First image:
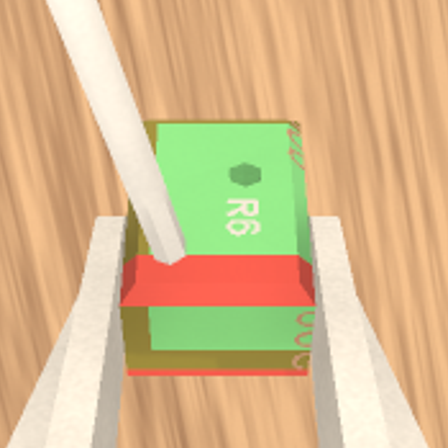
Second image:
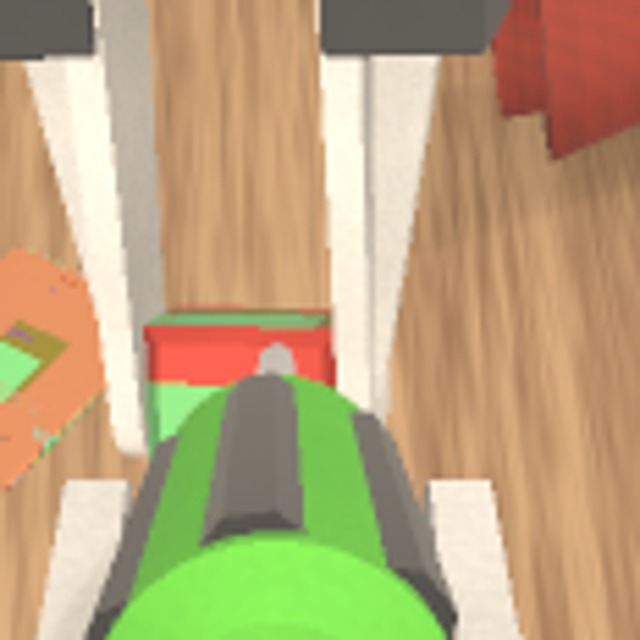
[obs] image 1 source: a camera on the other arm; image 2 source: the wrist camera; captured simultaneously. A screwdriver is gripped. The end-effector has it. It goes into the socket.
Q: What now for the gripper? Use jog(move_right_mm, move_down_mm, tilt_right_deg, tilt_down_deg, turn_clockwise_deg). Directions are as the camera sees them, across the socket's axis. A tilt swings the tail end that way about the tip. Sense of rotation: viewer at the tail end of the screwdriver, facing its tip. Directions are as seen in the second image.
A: jog(-8.8, 18.4, -12, 4, 0)
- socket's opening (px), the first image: (245, 174)
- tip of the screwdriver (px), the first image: (171, 252)
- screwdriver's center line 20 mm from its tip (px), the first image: (122, 129)
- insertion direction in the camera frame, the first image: [0.00, 0.66, 0.75]
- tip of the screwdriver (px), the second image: (276, 360)
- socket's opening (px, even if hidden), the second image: (211, 505)
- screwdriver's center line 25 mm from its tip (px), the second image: (276, 388)
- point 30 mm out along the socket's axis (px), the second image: (144, 574)
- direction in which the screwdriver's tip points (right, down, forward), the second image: [0.01, -0.26, 0.97]
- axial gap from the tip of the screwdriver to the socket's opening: 4.6 mm
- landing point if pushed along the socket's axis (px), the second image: (285, 353)
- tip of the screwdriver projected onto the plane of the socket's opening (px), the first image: (172, 278)
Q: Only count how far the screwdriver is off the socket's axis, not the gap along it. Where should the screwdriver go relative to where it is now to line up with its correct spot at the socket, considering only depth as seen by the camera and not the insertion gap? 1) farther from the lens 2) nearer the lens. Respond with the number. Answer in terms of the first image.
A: 1
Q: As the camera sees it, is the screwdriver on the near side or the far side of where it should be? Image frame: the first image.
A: the near side
